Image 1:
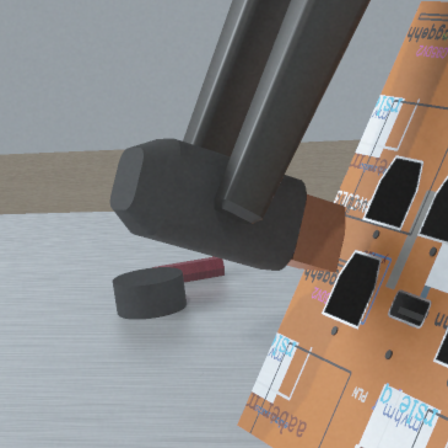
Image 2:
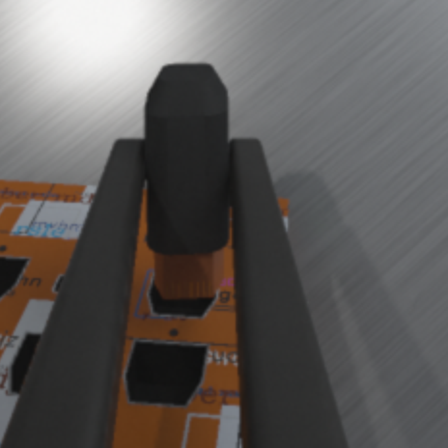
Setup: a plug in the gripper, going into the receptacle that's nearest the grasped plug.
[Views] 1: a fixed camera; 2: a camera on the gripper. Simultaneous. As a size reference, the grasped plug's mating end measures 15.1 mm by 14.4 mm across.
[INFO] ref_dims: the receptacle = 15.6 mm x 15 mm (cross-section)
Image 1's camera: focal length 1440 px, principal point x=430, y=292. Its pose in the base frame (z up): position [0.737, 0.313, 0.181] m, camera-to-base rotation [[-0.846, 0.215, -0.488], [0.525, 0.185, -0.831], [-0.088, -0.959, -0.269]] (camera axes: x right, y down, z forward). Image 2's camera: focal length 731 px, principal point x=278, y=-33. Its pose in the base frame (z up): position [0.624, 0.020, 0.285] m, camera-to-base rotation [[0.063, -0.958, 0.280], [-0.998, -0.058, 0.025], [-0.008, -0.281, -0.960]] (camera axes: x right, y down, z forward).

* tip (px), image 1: x=325, y=238
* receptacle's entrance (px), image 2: x=183, y=292
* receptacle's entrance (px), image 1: x=354, y=287
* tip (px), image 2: x=189, y=278
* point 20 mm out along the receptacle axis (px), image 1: x=279, y=254
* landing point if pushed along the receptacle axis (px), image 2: x=188, y=315
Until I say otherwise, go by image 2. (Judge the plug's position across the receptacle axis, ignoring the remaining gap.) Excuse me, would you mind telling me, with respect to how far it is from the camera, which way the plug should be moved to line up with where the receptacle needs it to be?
Farther from the camera
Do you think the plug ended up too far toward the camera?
Yes
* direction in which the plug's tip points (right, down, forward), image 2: [-0.01, 0.99, 0.17]
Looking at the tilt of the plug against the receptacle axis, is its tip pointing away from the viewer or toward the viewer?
toward
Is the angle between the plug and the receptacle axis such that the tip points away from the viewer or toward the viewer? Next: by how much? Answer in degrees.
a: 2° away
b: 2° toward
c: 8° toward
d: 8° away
c
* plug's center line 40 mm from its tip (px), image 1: x=161, y=189
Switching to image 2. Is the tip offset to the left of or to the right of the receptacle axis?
right
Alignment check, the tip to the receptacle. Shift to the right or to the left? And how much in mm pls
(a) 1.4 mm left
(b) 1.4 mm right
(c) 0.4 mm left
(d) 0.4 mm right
a
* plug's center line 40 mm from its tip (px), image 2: x=187, y=107
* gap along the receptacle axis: 10.1 mm
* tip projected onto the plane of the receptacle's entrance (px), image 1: x=361, y=255
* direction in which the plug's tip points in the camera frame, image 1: [0.78, 0.22, 0.59]
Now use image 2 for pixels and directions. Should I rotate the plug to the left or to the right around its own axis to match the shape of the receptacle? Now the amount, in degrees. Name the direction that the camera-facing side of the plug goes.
left, 8°
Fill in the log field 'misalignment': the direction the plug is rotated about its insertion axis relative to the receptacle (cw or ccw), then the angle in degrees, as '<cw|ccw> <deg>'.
ccw 8
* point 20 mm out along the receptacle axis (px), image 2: x=184, y=219
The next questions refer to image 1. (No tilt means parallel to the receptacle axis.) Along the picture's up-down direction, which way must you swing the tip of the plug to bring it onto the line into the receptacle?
Downward
